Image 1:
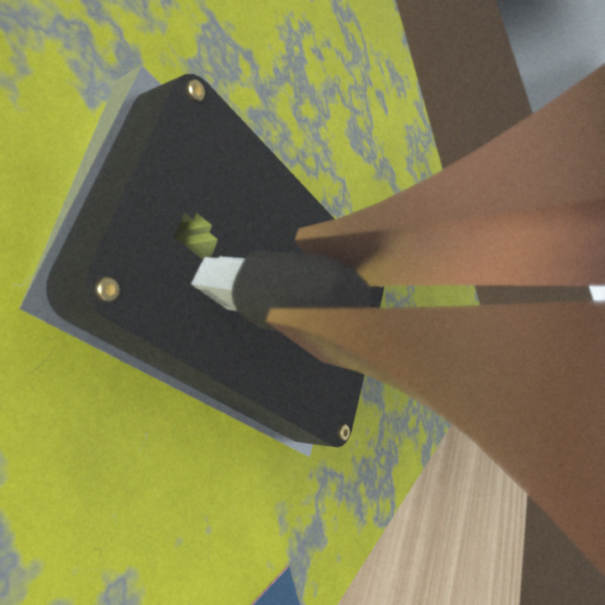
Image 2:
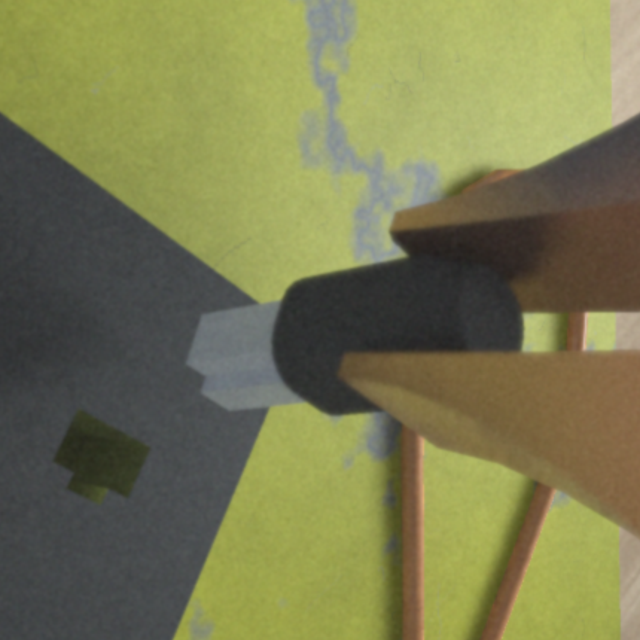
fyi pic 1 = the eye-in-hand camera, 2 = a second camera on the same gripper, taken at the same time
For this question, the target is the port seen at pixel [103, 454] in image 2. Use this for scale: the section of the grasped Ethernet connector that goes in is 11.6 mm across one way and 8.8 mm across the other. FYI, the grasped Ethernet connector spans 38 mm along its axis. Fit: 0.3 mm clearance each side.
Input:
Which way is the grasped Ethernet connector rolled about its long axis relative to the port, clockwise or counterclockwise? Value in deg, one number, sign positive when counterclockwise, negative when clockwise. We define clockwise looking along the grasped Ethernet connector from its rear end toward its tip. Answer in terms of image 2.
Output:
0
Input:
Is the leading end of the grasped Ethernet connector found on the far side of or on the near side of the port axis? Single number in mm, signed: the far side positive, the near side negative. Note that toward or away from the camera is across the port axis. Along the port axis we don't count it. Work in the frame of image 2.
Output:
5.5
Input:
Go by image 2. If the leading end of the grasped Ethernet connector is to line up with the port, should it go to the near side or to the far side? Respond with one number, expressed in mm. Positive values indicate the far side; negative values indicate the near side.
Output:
-5.5
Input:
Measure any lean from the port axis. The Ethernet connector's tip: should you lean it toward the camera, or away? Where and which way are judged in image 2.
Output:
away
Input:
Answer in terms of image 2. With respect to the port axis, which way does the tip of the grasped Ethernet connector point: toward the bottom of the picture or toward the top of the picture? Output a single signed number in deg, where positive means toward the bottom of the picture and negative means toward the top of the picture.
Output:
9
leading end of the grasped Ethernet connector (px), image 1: (215, 283)
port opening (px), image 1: (196, 238)
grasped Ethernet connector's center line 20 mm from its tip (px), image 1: (278, 292)
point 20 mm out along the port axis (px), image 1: (256, 228)
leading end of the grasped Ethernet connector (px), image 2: (226, 361)
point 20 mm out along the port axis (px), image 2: (201, 474)
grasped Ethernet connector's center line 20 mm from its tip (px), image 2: (352, 343)
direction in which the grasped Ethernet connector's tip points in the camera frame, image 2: [-0.80, 0.11, 0.59]
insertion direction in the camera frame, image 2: [-0.75, -0.04, 0.66]
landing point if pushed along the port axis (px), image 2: (157, 355)
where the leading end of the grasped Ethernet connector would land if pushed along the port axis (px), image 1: (173, 287)
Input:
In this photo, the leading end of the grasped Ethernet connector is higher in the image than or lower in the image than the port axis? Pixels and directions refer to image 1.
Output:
lower
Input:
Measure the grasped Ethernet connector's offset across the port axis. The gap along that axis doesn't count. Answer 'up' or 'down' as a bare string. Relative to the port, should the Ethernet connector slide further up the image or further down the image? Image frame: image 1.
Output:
up
